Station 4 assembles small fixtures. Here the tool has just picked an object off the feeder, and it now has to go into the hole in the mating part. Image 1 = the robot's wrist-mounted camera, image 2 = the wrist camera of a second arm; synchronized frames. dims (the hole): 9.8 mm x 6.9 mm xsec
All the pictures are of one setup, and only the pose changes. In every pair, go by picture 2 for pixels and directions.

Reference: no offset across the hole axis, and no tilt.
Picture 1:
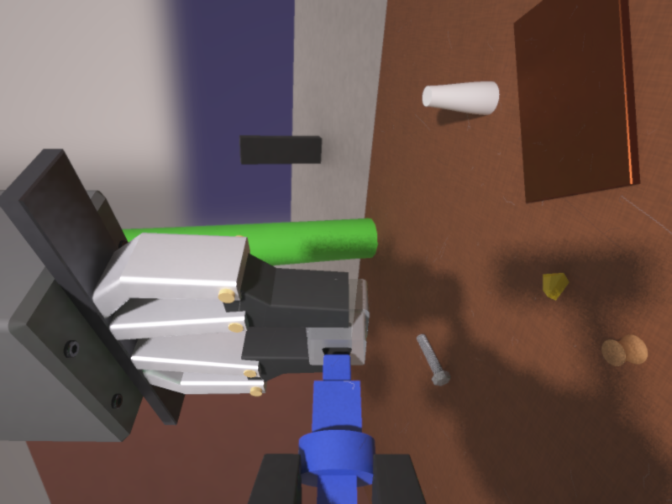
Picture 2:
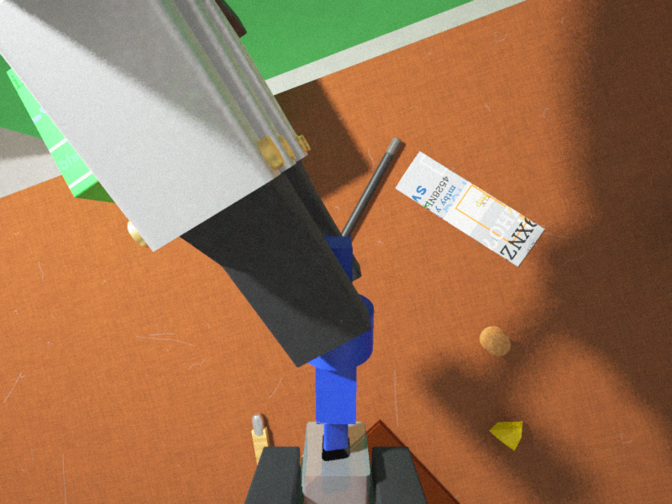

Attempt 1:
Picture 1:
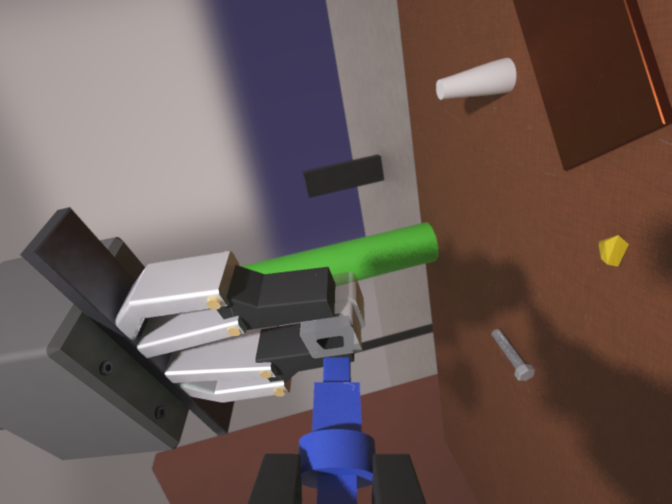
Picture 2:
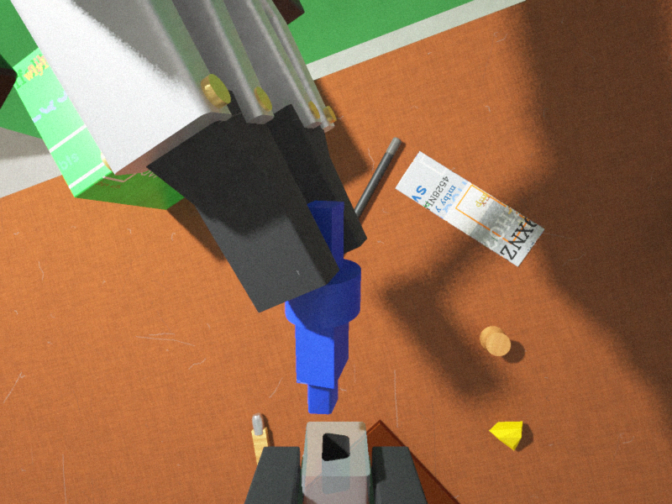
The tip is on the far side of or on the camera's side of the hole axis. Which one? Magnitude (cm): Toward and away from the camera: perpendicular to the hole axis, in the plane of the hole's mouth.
far side, 0.3 cm

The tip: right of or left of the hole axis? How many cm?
left, 0.3 cm
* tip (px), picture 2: [324, 404]
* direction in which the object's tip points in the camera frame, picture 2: [0.00, 0.97, 0.26]

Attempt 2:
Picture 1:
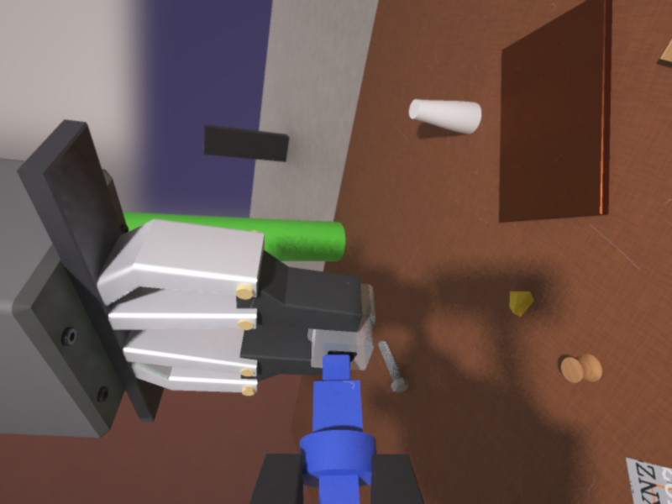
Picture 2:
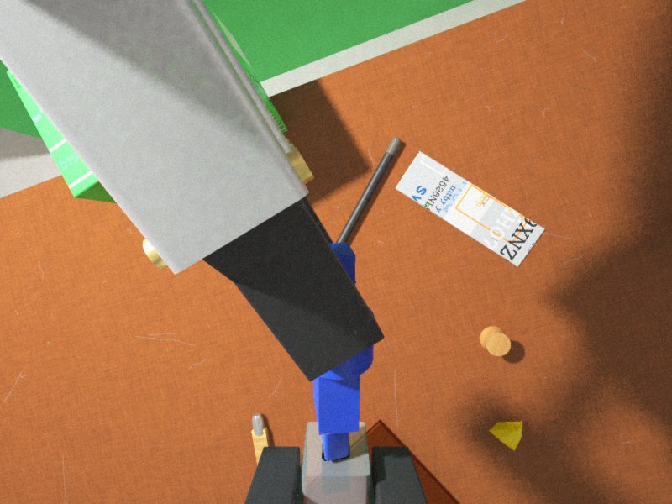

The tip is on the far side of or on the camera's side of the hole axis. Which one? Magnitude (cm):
camera's side, 0.2 cm

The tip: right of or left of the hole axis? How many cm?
0.0 cm
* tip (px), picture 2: [334, 447]
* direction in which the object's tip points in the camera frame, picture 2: [0.00, 0.96, 0.27]
